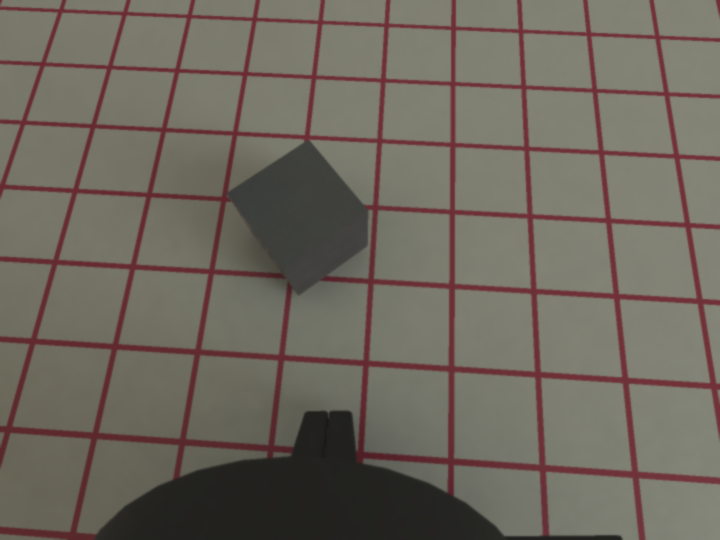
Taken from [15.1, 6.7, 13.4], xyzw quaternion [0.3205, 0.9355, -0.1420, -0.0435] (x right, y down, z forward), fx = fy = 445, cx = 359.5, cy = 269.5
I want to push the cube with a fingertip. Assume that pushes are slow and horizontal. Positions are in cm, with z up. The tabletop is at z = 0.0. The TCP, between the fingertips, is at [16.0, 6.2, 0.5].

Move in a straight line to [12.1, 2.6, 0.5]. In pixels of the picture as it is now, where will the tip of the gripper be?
[358, 238]

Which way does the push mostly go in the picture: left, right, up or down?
up

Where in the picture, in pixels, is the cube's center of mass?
[303, 222]

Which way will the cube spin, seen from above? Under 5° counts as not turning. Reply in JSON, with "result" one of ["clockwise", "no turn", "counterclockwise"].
{"result": "counterclockwise"}
